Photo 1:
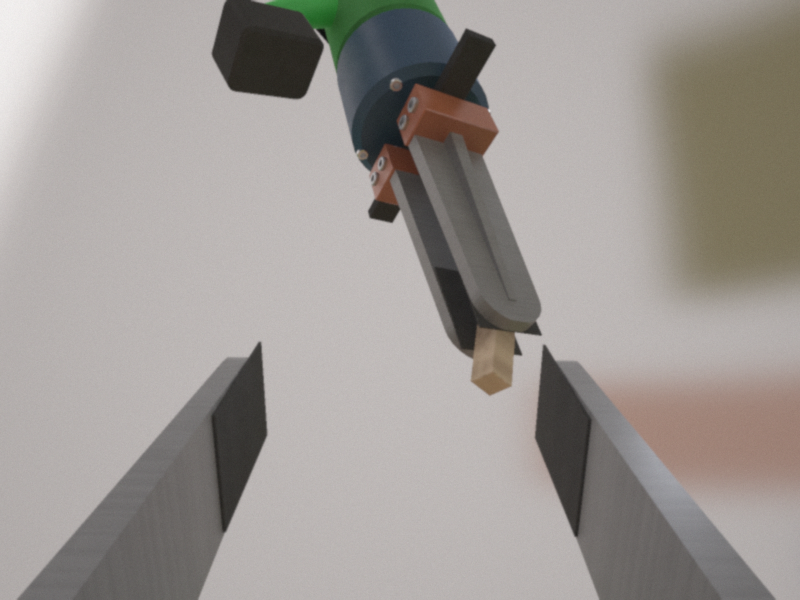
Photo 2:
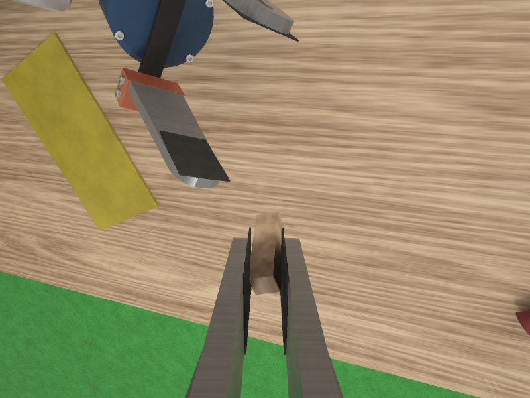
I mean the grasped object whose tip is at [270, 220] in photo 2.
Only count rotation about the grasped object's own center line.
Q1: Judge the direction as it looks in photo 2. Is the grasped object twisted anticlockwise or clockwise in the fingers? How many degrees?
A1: anticlockwise, 18 deg
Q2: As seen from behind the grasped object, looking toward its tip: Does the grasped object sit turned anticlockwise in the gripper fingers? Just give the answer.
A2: yes
